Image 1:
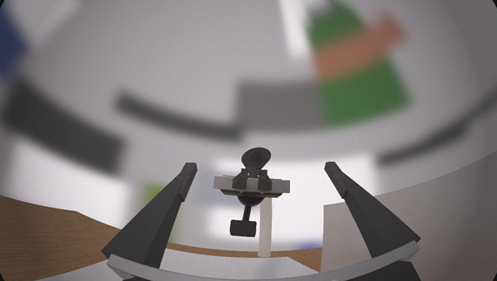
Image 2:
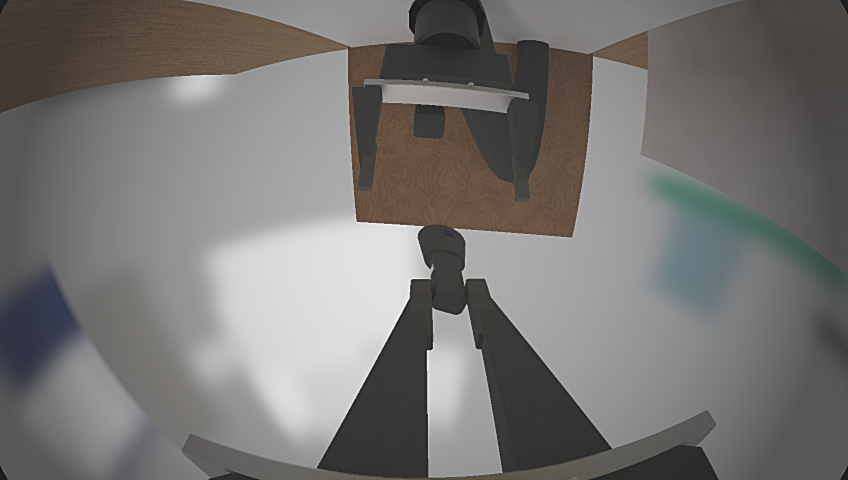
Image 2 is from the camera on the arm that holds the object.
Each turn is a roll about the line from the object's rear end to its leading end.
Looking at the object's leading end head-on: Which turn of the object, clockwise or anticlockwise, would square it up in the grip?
clockwise

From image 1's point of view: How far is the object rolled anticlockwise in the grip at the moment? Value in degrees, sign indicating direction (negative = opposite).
+20.4

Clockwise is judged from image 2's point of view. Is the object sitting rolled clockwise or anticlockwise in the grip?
clockwise

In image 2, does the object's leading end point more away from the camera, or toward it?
away

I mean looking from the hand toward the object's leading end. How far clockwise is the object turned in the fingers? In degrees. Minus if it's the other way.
+20.4
